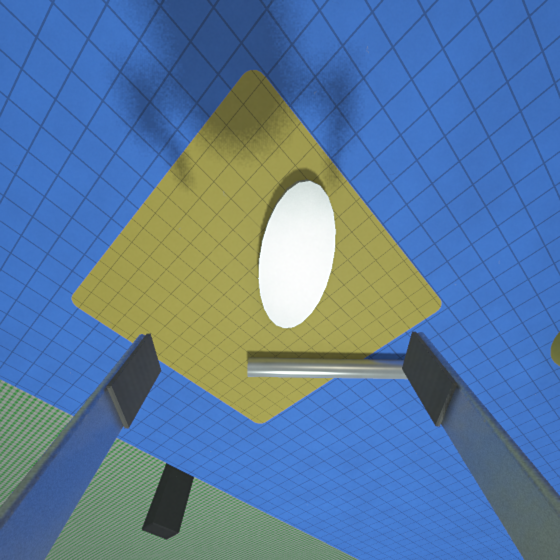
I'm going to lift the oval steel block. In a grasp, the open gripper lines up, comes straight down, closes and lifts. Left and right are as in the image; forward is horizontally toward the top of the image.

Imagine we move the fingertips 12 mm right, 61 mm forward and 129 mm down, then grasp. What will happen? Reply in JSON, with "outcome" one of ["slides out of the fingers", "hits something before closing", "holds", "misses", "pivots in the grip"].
{"outcome": "slides out of the fingers"}
